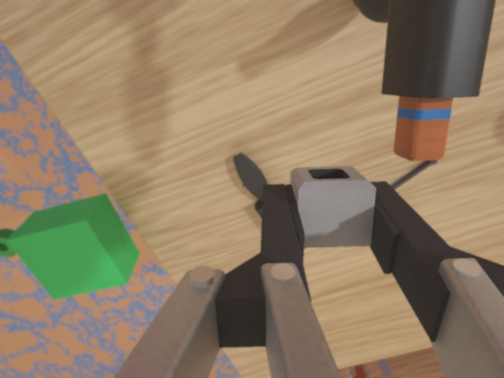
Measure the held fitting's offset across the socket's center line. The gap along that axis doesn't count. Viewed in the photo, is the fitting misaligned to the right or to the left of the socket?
Right

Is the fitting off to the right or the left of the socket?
It's off to the right.

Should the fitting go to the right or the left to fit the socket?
It should go to the left.
